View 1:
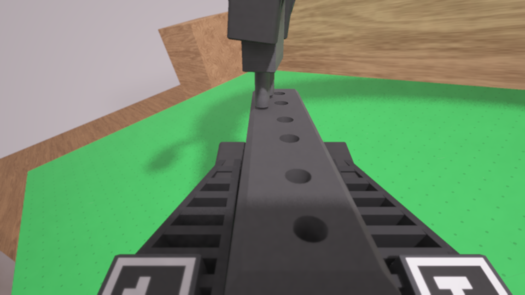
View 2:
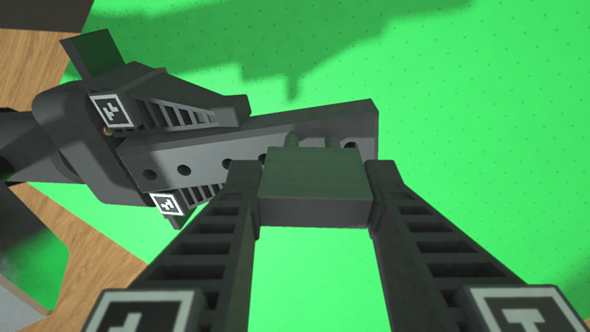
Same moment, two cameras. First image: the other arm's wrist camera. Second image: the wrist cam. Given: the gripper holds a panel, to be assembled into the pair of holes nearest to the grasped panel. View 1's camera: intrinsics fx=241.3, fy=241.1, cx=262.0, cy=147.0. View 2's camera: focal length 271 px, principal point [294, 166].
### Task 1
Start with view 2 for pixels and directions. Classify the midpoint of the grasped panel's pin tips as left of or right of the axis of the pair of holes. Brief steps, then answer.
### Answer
Tip at [311, 139], pair of holes at [331, 150]
Gap along the axis ≈ 1.1 mm
Pushed straight in, it lands at [311, 138]
Its miss has a component of 17.9 px left
Scale that way ≈ 2.32 px/mm
Offset = 17.9 / 2.32 = 7.7 mm
So: Left
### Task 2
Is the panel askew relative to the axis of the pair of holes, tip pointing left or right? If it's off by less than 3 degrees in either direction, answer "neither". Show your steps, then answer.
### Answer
Tip at [311, 139]
30 mm back along its center line: [313, 184]
If it were straight, that would be at [315, 184]
The difference has a component of 2.8 px left
At about 3.01 px/mm, that's 2.8 / 3.01 = 0.9 mm
Its rear end leans asin(0.9 / 30) = 2° that way, so its tip points right
So: neither
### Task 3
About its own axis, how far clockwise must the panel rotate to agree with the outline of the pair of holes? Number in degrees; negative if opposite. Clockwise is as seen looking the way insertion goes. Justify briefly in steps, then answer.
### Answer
Across its tip, its midline runs from [284, 139] to [338, 140]
Matched to the pair of holes, that would run from [285, 142] to [338, 136]
So it's rolled about 9° clockwise
So: -9
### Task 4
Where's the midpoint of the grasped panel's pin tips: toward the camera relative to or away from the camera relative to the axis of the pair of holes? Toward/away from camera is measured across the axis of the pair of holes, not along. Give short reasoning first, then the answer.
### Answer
View 2: tip at [311, 139], pair of holes at [331, 150]
View 1: tip at [265, 100], pair of holes at [280, 97]
Let g be the gap along the axis, d the offset away from view 2's camera, and s the offset to the right in view 2
s ≈ -7.7 mm
In view 2 it looks -6.2 mm out along the axis: 0.54 g + 0.84 d + 0.05 s = -6.2
In view 1 it looks -1.2 mm out along the axis: 0.96 g + 0.03 d + 0.27 s = -1.2
Solving: g = 1.2 mm, d = -7.7 mm
So: Toward
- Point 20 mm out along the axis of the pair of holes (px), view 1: [281, 55]
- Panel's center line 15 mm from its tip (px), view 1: [265, 66]
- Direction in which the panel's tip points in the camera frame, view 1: [0.00, 0.87, 0.49]
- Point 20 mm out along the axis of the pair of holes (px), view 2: [337, 178]
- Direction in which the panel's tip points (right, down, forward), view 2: [0.03, -0.58, 0.82]
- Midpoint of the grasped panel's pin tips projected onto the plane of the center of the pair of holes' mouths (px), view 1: [265, 102]
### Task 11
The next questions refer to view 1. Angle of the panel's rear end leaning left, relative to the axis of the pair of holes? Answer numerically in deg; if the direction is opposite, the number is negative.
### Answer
0
